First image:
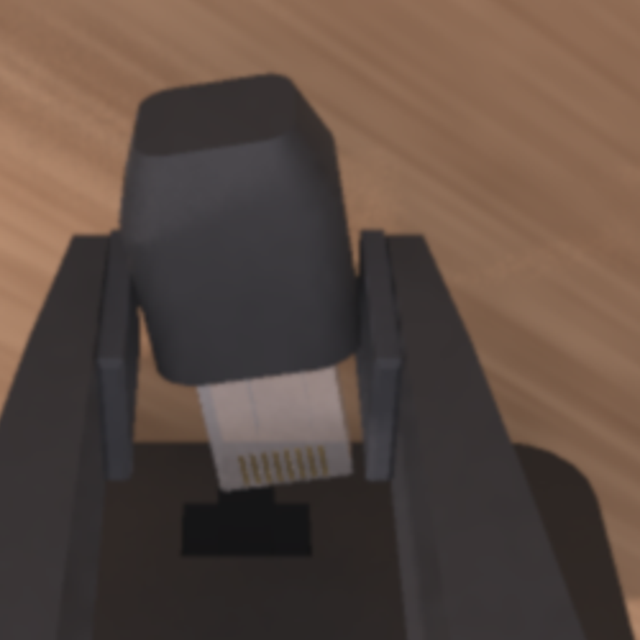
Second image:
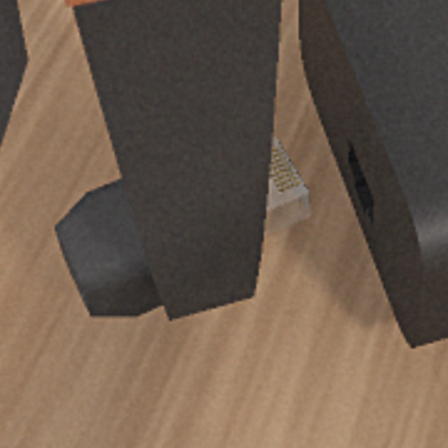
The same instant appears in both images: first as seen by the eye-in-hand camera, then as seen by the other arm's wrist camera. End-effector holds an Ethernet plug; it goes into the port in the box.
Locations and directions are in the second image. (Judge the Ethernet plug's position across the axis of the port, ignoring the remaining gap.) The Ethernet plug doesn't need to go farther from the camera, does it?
No, it doesn't.

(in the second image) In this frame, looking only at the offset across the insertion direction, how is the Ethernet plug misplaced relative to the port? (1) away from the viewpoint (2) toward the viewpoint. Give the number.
1

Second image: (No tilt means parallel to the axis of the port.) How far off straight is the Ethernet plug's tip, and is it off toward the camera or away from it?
5°, away from the camera

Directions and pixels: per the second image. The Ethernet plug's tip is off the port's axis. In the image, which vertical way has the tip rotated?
Up
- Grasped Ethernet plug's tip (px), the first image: (286, 459)
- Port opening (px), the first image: (246, 528)
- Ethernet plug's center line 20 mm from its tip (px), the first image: (249, 279)
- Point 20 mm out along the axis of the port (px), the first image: (247, 363)
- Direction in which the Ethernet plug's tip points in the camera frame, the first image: [0.17, 0.80, 0.58]
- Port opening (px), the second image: (361, 181)
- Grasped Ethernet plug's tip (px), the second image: (293, 175)
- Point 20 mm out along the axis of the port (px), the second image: (235, 215)
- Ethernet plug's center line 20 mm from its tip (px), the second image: (173, 228)
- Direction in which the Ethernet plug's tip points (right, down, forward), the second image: [0.88, -0.36, 0.32]
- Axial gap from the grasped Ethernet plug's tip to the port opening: 9.7 mm
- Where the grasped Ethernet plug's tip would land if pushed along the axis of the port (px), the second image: (354, 159)
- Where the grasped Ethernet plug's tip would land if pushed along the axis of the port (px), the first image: (284, 536)

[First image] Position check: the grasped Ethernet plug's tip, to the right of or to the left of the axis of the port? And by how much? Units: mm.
3.6 mm right
